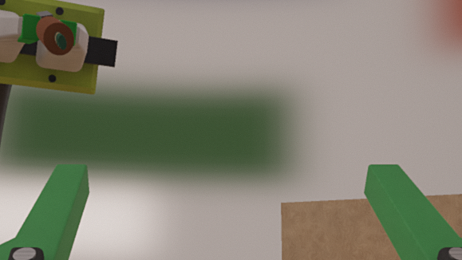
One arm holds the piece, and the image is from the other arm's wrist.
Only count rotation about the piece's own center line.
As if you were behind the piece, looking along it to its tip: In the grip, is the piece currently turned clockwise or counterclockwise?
clockwise
